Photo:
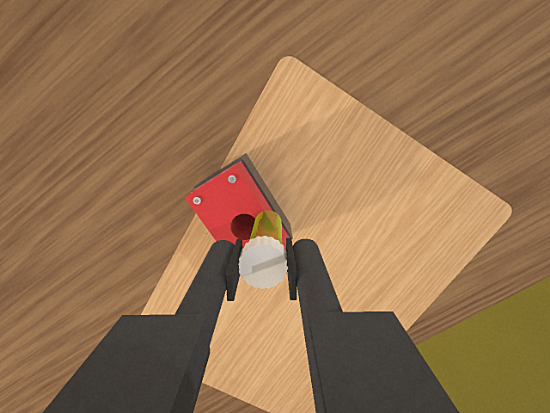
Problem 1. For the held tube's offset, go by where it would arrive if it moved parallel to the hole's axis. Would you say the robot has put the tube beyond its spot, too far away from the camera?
No

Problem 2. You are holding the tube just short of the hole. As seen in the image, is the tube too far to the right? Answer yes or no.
Yes

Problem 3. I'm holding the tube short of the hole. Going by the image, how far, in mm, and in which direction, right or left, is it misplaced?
13.7 mm, right

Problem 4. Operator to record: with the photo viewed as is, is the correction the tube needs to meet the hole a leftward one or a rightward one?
Leftward
